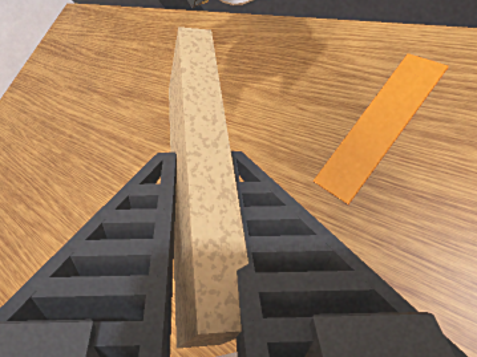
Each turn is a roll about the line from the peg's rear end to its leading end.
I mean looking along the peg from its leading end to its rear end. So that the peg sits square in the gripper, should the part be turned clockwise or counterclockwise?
Clockwise

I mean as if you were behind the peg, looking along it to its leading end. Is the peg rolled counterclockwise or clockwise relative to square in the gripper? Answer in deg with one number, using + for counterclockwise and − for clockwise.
-11

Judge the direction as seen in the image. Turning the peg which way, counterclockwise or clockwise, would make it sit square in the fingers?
Counterclockwise
